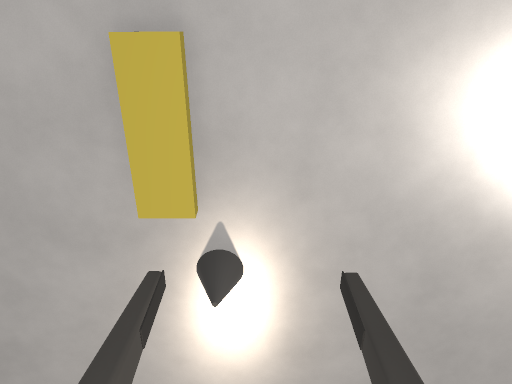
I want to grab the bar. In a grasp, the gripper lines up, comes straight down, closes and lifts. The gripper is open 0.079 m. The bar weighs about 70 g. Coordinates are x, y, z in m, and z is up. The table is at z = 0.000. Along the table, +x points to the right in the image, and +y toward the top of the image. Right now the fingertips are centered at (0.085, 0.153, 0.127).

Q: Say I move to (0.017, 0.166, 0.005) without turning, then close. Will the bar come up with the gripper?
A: Yes.

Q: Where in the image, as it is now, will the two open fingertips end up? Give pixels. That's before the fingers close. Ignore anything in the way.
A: (109, 161) and (215, 162)

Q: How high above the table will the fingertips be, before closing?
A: 0.005 m

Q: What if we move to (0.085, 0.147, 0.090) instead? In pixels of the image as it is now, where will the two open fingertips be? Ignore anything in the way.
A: (181, 245) and (324, 246)

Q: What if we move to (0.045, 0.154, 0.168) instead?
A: (21, 353) and (252, 355)

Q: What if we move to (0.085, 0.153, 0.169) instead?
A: (137, 355) and (367, 356)

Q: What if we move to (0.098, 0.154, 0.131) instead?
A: (192, 283) and (372, 284)

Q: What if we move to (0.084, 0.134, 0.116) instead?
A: (172, 295) and (330, 296)

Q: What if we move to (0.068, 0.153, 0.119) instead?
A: (134, 267) and (302, 268)

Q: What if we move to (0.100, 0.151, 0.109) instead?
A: (203, 259) and (362, 260)

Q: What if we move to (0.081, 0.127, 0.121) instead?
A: (165, 314) and (325, 315)
